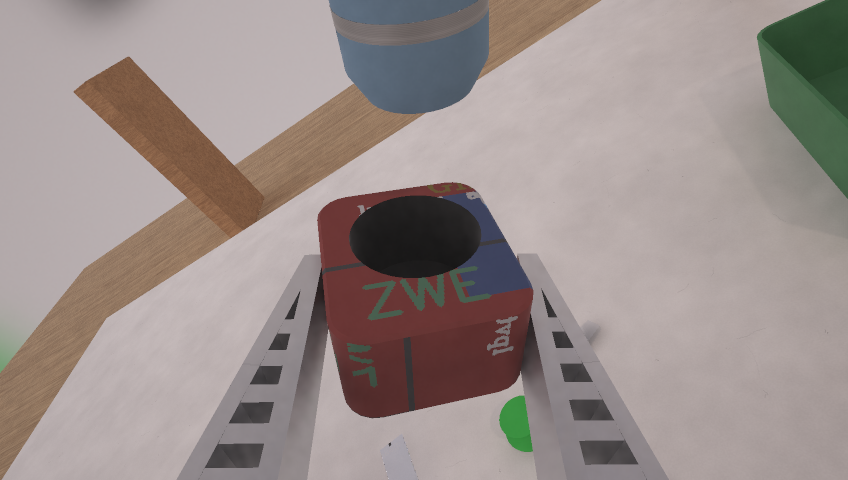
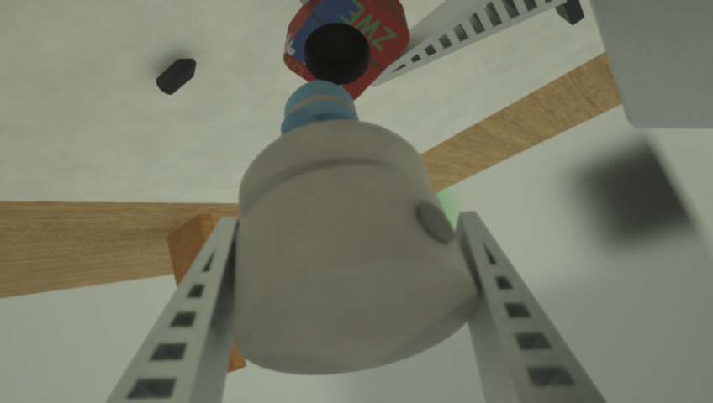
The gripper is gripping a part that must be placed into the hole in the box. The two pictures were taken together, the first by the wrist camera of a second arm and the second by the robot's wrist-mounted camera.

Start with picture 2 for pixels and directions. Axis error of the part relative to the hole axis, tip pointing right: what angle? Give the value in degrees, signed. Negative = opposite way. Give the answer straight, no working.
-8
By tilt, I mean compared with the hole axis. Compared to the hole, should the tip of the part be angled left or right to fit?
Right.
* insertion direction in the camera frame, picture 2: [-0.03, -0.75, 0.66]
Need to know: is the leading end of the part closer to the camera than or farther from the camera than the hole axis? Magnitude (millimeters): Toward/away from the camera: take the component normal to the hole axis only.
4 mm farther
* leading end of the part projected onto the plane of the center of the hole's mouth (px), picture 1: [423, 211]
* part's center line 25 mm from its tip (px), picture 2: [326, 146]
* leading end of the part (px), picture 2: [318, 104]
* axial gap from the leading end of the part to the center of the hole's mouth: 30 mm
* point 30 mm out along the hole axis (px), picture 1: [409, 103]
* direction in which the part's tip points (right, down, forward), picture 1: [0.10, 0.69, 0.71]
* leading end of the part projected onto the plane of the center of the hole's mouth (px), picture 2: [320, 63]
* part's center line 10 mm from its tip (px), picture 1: [413, 32]
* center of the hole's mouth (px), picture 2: [337, 56]
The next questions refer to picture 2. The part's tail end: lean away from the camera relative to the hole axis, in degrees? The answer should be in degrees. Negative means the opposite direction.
-1
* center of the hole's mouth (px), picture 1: [415, 232]
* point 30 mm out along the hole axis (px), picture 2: [336, 96]
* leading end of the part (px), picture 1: [419, 84]
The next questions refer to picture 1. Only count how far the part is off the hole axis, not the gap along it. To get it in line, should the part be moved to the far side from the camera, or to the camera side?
To the camera side, 8 mm.
